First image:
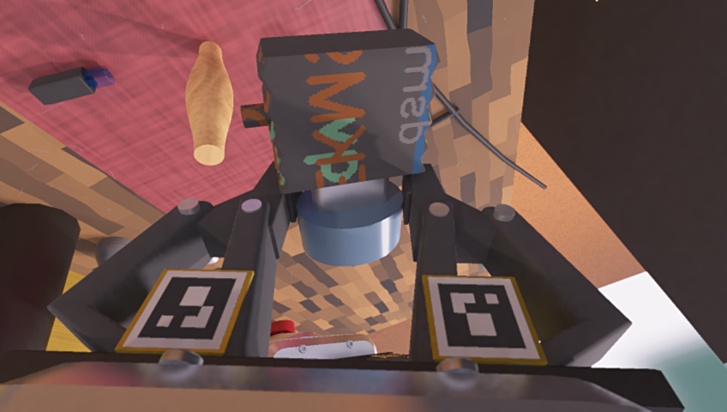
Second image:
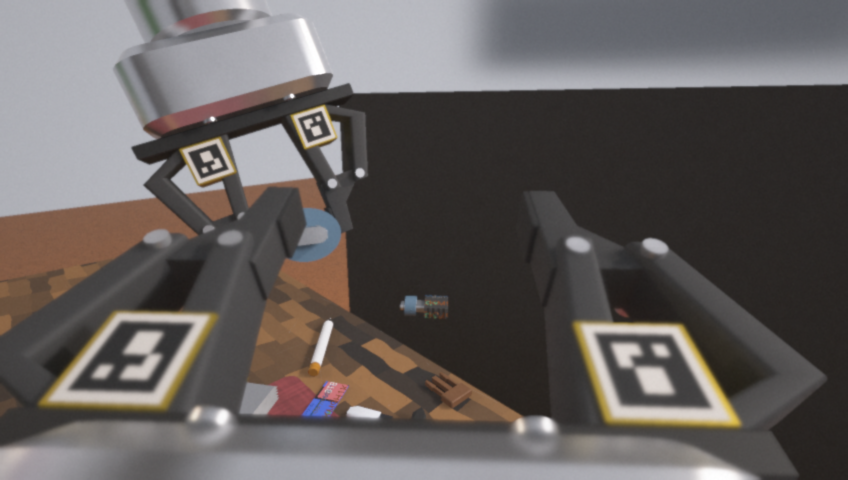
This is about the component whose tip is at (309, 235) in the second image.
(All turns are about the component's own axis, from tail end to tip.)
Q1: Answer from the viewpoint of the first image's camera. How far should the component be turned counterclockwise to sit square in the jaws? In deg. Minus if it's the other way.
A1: -17

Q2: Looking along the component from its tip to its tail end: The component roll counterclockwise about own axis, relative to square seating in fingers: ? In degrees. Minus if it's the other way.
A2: -17
